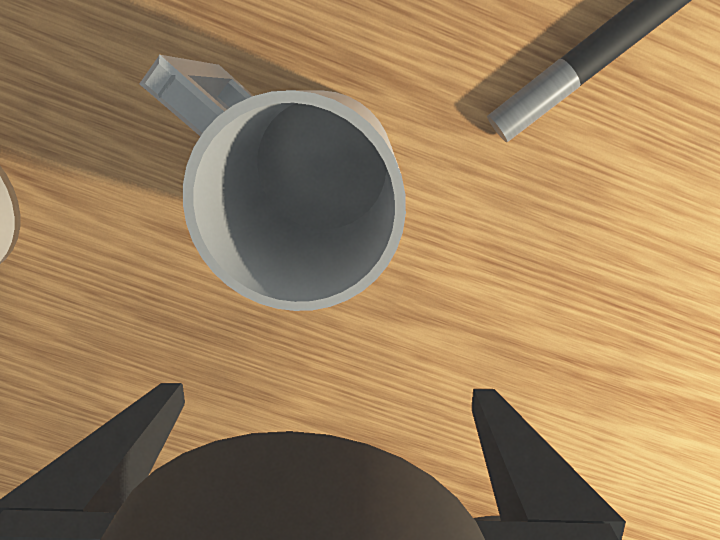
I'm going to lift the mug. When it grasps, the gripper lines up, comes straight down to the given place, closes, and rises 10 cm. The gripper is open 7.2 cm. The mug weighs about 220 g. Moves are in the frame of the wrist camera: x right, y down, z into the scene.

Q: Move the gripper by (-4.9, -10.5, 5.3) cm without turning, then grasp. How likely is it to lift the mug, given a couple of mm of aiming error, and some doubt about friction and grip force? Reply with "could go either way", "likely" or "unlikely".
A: unlikely
